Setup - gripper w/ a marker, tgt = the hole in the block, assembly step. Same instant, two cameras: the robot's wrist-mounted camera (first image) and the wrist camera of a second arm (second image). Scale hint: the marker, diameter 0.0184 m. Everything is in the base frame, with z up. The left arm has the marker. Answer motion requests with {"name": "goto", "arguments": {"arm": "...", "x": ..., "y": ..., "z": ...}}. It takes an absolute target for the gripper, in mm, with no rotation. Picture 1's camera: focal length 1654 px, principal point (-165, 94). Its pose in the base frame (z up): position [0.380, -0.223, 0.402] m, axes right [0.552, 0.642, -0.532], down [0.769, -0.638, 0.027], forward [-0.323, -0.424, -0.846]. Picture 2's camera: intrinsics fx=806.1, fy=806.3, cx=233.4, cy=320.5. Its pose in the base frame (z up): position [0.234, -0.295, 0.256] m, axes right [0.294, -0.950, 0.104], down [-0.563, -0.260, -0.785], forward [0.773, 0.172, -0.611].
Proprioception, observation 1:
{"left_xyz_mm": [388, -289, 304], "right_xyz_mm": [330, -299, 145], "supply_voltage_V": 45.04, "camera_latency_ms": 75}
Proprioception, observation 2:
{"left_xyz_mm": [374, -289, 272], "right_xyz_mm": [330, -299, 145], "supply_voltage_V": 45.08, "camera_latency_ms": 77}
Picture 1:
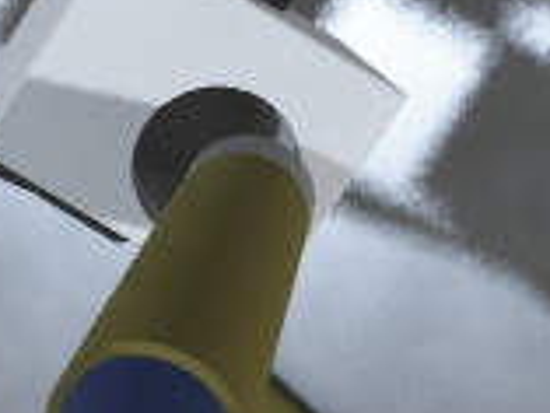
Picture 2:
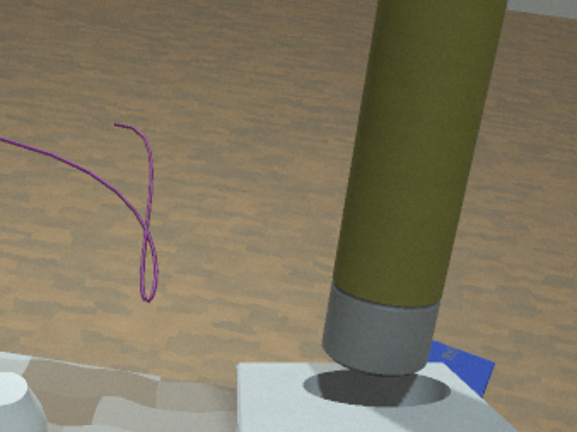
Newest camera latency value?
77 ms
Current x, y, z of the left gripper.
[374, -289, 272]
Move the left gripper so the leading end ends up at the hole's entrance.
{"name": "goto", "arguments": {"arm": "left", "x": 368, "y": -291, "z": 271}}
